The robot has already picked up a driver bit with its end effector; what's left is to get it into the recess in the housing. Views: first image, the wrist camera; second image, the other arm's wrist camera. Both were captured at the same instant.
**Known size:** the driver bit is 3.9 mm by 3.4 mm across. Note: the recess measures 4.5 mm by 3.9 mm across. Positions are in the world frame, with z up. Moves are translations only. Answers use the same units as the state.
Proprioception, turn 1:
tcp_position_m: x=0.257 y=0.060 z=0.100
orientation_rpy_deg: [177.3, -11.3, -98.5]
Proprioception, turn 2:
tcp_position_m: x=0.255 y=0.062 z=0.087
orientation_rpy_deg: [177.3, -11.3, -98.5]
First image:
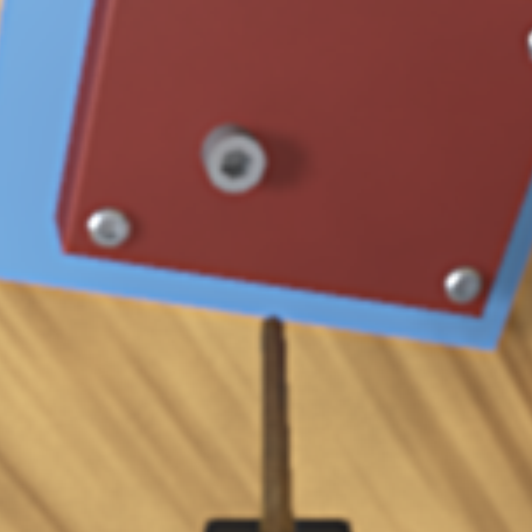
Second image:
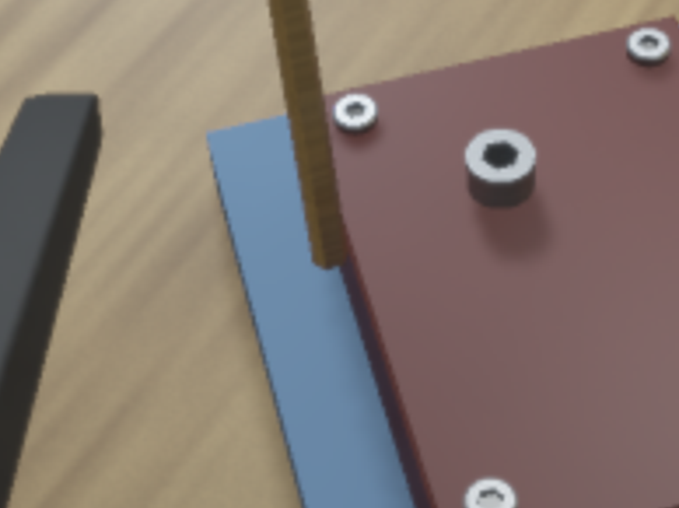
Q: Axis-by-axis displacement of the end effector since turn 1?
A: x=-0.002 y=0.002 z=-0.013
